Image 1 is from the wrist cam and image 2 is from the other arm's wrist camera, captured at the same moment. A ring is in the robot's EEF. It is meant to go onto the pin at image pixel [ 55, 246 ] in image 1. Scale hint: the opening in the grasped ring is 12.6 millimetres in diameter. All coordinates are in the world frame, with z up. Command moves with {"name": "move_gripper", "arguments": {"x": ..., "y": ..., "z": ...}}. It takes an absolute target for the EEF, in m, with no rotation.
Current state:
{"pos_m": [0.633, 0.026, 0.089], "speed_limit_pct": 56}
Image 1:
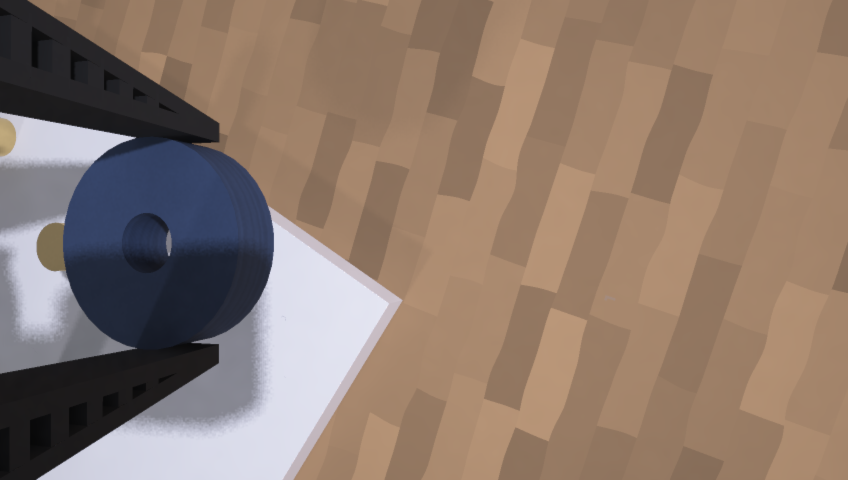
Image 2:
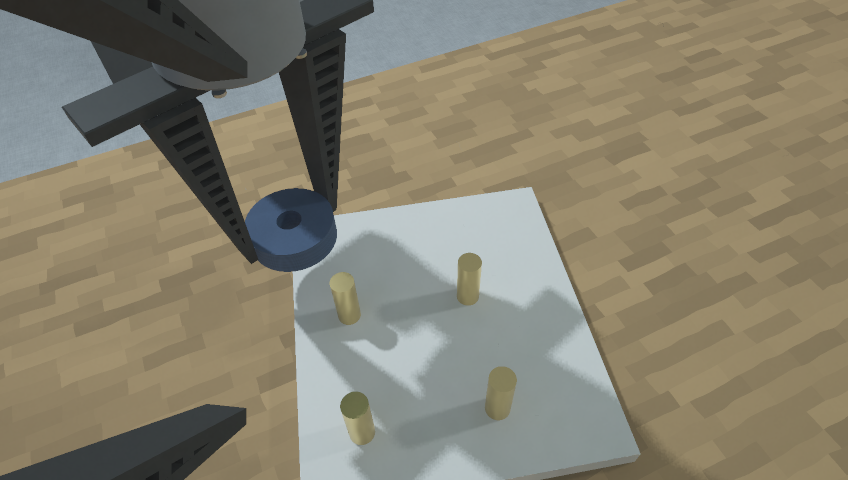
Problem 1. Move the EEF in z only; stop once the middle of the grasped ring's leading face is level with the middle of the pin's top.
{"name": "move_gripper", "arguments": {"x": 0.633, "y": 0.026, "z": 0.089}}

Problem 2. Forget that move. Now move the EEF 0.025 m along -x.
{"name": "move_gripper", "arguments": {"x": 0.608, "y": 0.026, "z": 0.089}}

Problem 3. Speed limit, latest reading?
56%
